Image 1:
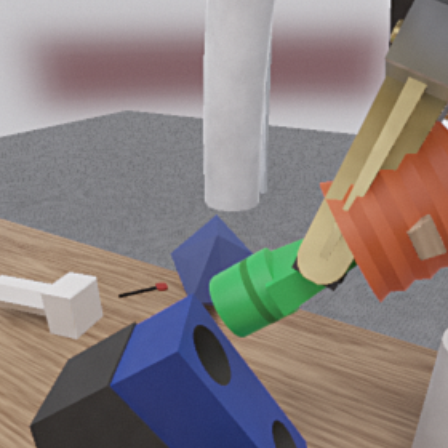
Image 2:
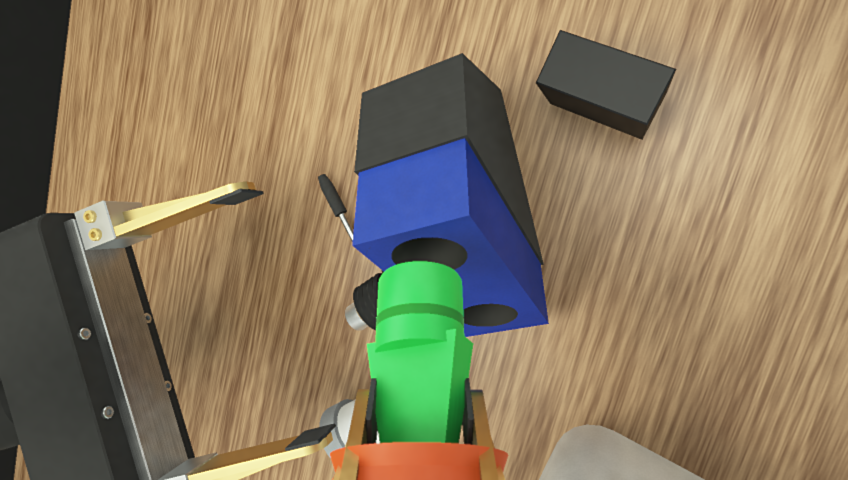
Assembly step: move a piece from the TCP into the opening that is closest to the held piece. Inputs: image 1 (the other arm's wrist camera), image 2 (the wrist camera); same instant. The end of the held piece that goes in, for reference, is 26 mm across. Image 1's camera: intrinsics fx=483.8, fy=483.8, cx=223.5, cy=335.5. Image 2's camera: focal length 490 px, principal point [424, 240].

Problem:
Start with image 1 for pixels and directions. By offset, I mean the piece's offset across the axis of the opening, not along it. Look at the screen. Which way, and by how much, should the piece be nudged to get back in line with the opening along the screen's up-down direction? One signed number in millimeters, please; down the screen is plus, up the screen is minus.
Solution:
+13.6 mm

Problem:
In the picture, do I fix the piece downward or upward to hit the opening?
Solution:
Fix it downward in the picture.

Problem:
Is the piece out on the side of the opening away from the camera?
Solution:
No

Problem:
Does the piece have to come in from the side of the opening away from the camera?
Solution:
No

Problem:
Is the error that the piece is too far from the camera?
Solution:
No
